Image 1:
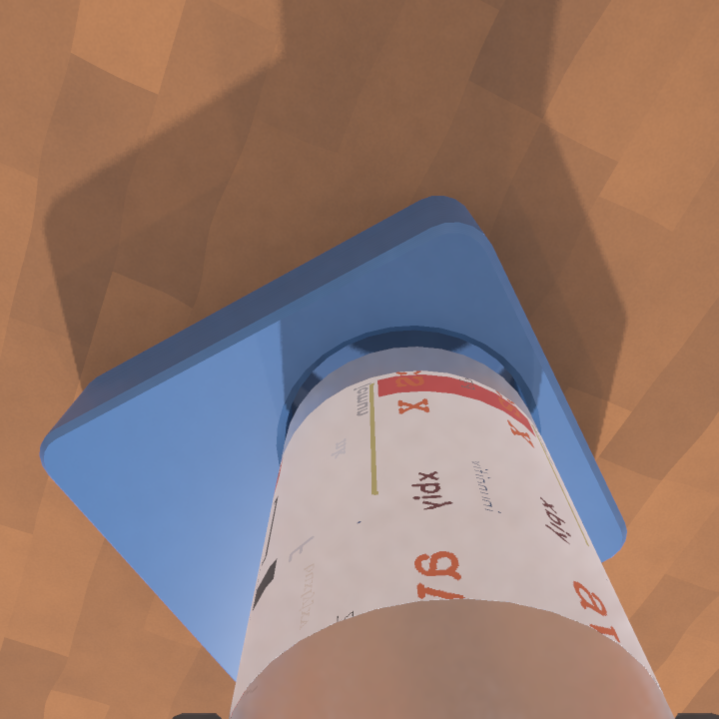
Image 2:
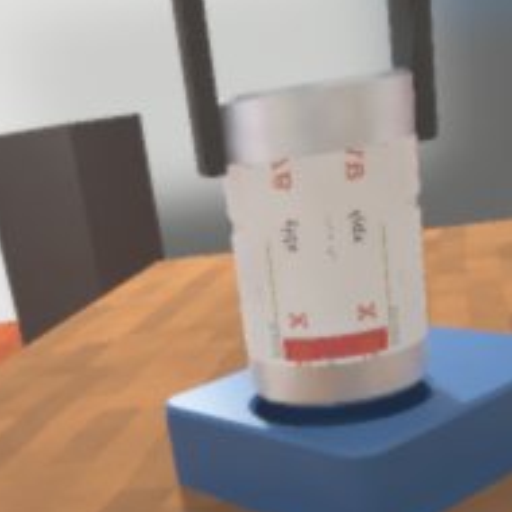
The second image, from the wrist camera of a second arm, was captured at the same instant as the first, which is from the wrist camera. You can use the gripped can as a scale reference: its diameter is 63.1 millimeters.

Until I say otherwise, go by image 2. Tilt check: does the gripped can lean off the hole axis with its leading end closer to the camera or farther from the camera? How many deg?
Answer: 0°
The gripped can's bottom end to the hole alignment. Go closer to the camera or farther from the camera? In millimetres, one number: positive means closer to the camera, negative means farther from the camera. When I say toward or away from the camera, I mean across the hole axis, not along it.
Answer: -0.5
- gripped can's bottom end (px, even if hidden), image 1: (410, 458)
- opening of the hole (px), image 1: (408, 448)
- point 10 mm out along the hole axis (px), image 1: (411, 470)
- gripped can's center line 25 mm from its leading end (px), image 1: (417, 522)
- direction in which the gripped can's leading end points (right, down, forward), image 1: [0.00, -0.42, 0.91]
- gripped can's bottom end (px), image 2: (339, 379)
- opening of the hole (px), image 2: (340, 393)
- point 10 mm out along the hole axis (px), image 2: (338, 367)
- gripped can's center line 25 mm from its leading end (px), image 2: (333, 310)
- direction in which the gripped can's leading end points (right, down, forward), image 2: [0.15, 0.91, 0.39]
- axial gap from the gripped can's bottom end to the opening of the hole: 5.7 mm
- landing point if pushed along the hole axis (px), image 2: (341, 394)
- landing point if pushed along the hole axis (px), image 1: (408, 446)
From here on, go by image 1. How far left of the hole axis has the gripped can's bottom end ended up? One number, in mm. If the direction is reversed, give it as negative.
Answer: -0.1
